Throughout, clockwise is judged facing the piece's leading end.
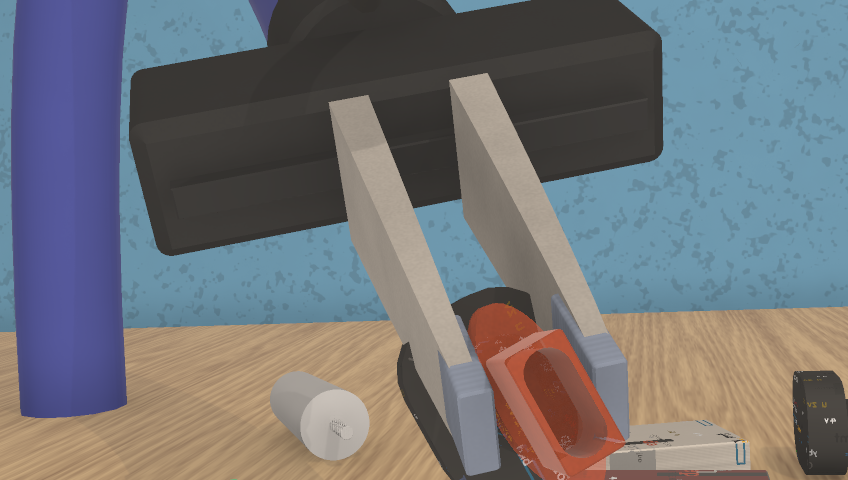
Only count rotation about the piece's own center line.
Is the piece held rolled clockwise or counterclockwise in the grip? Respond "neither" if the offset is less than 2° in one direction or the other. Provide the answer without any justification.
Counterclockwise
